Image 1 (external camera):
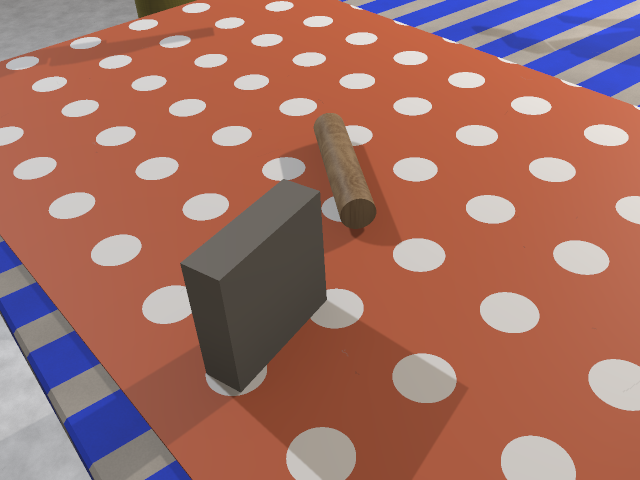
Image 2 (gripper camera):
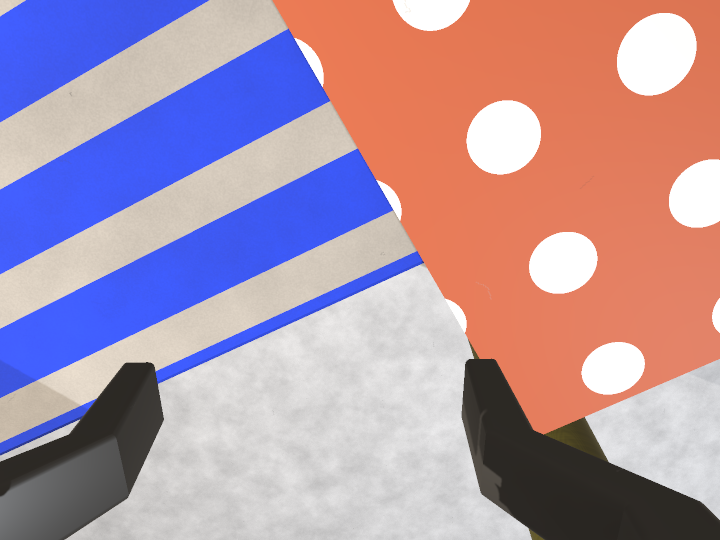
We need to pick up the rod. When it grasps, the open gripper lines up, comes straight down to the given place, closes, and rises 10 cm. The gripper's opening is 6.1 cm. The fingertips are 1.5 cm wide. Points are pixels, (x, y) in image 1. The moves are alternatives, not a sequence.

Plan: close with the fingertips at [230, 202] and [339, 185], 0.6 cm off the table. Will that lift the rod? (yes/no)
no

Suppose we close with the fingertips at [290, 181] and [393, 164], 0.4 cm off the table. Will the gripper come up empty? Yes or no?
No

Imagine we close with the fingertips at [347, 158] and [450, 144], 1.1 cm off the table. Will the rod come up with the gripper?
No.

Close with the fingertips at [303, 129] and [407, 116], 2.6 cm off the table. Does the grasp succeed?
No

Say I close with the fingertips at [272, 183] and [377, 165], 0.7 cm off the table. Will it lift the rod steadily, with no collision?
Yes.

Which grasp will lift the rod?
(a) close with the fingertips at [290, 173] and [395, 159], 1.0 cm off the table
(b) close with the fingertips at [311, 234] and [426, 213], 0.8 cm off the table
(a)
